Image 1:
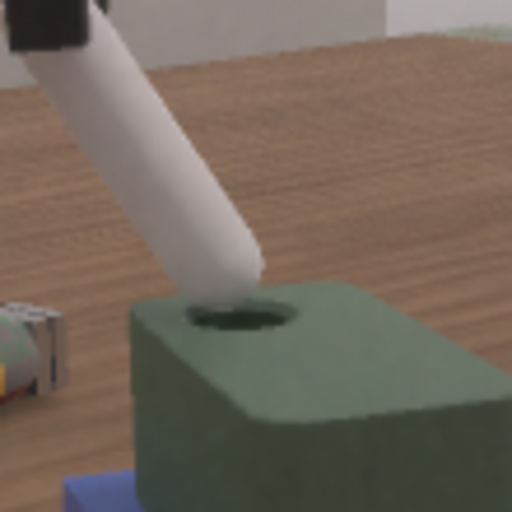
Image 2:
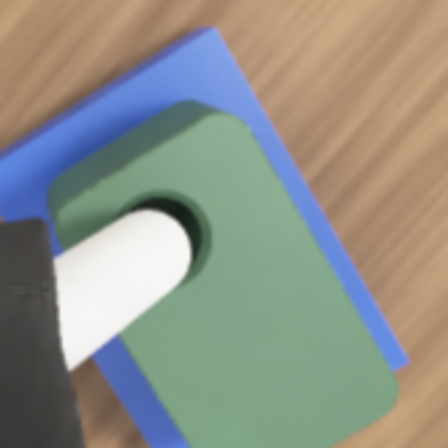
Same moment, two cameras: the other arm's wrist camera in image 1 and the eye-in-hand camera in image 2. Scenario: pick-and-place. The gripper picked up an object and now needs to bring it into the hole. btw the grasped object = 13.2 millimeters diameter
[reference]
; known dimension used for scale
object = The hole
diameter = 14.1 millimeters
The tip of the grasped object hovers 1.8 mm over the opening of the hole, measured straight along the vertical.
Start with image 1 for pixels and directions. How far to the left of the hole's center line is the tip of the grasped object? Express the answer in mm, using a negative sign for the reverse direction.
-0.2
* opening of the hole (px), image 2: [160, 241]
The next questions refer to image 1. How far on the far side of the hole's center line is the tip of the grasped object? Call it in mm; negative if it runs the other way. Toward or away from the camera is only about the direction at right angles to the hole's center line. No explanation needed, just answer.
+0.2
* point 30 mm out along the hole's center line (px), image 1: [232, 104]
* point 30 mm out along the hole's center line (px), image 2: [195, 286]
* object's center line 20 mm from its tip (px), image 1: [161, 184]
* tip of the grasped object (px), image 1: [241, 301]
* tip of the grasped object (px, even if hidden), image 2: [162, 241]
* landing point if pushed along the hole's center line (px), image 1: [241, 313]
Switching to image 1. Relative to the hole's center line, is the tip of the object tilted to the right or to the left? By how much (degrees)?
31.8° right
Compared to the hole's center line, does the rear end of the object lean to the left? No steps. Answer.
yes
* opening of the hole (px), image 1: [240, 314]
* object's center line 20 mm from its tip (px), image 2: [109, 279]
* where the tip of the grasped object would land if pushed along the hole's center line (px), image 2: [161, 239]
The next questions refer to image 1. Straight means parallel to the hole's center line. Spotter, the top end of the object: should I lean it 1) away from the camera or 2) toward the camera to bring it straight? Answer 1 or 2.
2
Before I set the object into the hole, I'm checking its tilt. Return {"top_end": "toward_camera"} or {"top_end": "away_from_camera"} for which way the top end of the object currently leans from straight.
{"top_end": "away_from_camera"}
